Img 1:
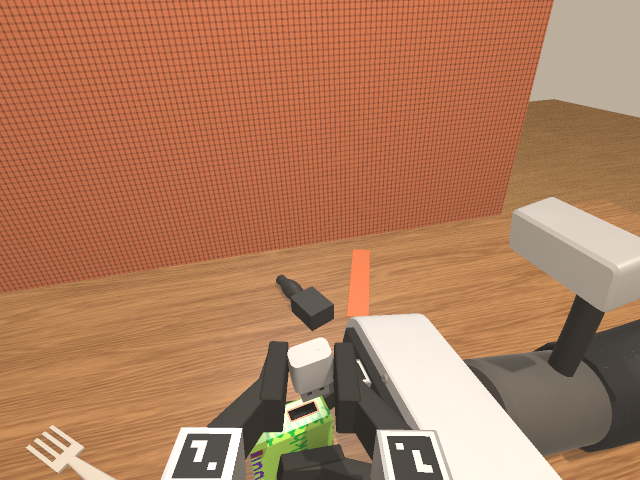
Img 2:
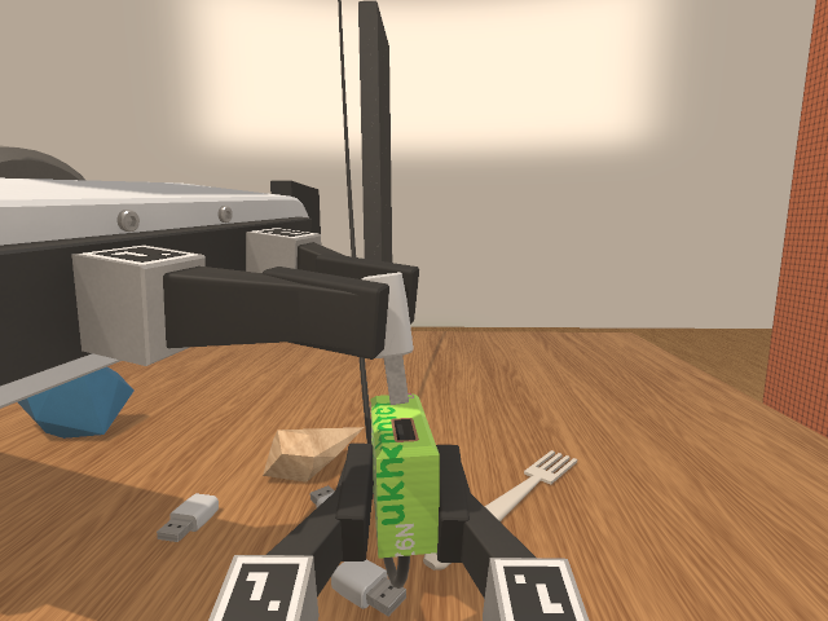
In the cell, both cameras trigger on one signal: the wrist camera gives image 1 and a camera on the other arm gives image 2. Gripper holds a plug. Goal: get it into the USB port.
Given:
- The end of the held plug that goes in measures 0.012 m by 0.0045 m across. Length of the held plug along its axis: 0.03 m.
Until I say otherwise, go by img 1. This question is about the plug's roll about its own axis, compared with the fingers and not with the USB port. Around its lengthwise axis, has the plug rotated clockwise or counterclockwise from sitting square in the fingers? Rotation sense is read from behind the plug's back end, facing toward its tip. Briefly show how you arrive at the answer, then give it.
Across its tip, its midline runs from [301, 398] to [328, 388]
Square in the fingers, that would run from [300, 393] to [328, 392]
So it's rolled about 20° counterclockwise
Answer: counterclockwise
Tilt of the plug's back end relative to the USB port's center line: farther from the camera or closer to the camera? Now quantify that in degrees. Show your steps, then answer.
Tip at [314, 393]
30 mm back along its center line: [309, 352]
If it were straight, that would be at [313, 342]
The difference has a component of 8.9 px closer to the camera
At about 2.03 px/mm, that's 8.9 / 2.03 = 4.4 mm
Its back end leans asin(4.4 / 30) = 8° that way, so its tip points farther from the camera
Answer: closer, 8 deg
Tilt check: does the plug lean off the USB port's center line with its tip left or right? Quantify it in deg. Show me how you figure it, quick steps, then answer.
Tip at [314, 393]
30 mm back along its center line: [309, 352]
If it were straight, that would be at [313, 342]
The difference has a component of 4.7 px left
At about 2.65 px/mm, that's 4.7 / 2.65 = 1.8 mm
Its back end leans asin(1.8 / 30) = 3° that way, so its tip points right
Answer: right, 3 deg
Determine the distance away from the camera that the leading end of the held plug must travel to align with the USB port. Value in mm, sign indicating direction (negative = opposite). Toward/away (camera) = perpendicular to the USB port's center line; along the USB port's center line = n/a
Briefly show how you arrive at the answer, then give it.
Img 1: tip at [314, 393], USB port at [302, 411]
Img 2: tip at [399, 396], USB port at [404, 429]
Let g be the gap along the axis, d the offset away from img 1's camera, and s the offset to the right in img 1
s ≈ 5.6 mm
In img 1 it looks 6.4 mm out along the axis: 0.56 g + 0.83 d - 0.02 s = 6.4
In img 2 it looks 7.9 mm out along the axis: 0.9 g - 0.1 d - 0.43 s = 7.9
Solving: g = 11.5 mm, d = 0.1 mm
Answer: -0.1
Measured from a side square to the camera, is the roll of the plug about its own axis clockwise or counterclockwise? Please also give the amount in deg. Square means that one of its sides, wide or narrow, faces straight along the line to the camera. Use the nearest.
counterclockwise, 12 deg
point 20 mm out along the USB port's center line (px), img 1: [301, 381]
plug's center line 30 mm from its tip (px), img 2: [382, 277]
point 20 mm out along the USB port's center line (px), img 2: [403, 357]
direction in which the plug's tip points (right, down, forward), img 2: [0.13, 0.98, 0.12]
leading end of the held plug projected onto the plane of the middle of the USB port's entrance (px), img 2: [399, 439]
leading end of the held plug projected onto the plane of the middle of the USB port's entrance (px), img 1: [315, 410]
